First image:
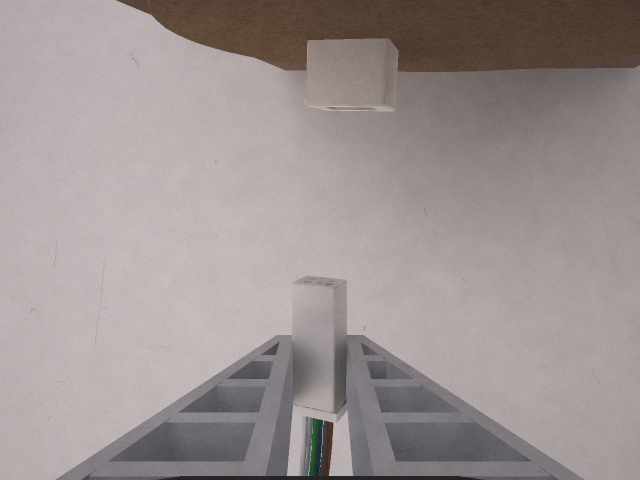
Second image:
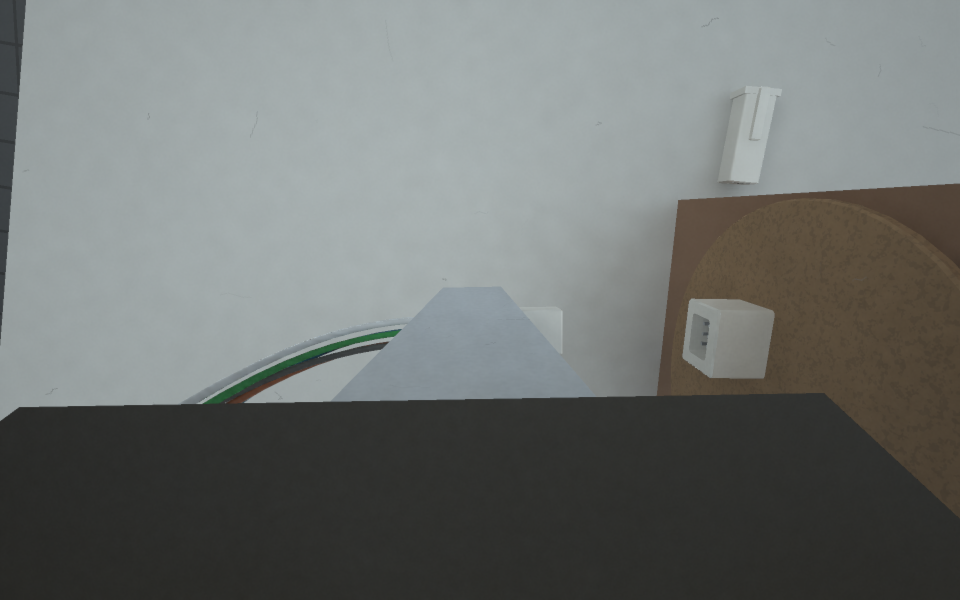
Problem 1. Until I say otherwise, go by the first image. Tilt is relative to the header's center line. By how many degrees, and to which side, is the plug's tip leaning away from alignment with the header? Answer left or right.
1.9 degrees, left
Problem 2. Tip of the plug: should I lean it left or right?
Right.
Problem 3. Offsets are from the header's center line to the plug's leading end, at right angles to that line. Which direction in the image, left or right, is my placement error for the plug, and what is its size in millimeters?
Left, 5.3 mm
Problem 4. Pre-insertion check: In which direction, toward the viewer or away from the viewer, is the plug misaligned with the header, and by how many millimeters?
Toward the viewer, 6.8 mm
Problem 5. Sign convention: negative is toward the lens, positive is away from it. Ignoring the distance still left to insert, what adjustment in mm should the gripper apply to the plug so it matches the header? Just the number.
6.8
